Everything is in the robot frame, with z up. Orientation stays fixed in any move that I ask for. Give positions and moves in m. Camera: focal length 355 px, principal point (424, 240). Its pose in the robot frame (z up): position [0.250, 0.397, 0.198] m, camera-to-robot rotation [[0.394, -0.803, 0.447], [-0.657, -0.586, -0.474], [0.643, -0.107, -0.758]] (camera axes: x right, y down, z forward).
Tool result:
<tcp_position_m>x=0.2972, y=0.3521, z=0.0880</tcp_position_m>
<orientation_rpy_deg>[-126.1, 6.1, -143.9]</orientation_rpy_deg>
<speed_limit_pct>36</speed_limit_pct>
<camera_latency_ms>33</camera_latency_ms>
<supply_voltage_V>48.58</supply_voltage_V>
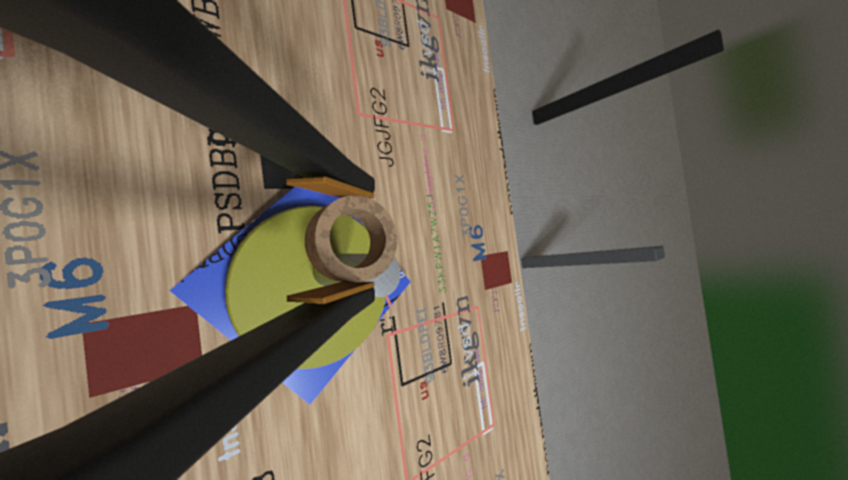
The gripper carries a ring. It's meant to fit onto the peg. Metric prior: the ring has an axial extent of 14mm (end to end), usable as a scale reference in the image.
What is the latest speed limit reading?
36%
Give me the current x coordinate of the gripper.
0.2972 m
